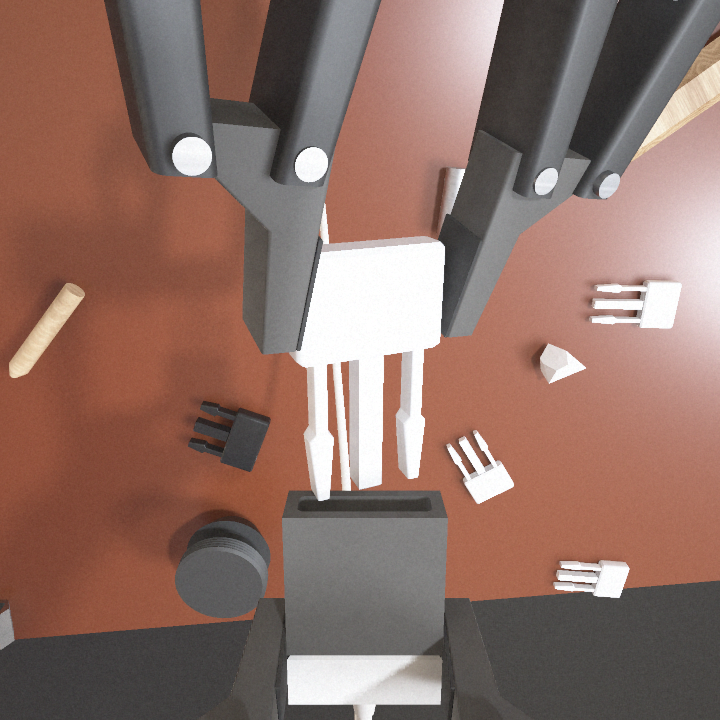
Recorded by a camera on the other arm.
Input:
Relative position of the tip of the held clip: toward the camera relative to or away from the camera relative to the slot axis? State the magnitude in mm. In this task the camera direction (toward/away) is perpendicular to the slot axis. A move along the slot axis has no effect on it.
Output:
Away, 7.2 mm
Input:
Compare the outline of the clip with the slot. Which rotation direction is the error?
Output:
Counterclockwise
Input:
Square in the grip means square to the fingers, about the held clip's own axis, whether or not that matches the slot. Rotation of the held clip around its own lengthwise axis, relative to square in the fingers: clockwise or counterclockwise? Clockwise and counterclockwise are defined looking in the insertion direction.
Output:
Clockwise
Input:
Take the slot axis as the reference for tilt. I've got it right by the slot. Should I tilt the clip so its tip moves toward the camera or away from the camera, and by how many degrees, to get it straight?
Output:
Tip toward the camera, 9°
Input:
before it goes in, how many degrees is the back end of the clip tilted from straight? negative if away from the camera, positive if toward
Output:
+9°
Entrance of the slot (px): [364, 503]
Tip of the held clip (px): [365, 482]
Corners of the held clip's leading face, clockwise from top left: [310, 487], [408, 464], [418, 476], [318, 501]
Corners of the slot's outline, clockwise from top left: [299, 495], [429, 495], [432, 511], [296, 511]
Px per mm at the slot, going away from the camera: 2.4
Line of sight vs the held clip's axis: 56°
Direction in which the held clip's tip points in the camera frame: [0.00, 0.92, 0.38]
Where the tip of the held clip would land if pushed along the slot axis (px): [365, 487]
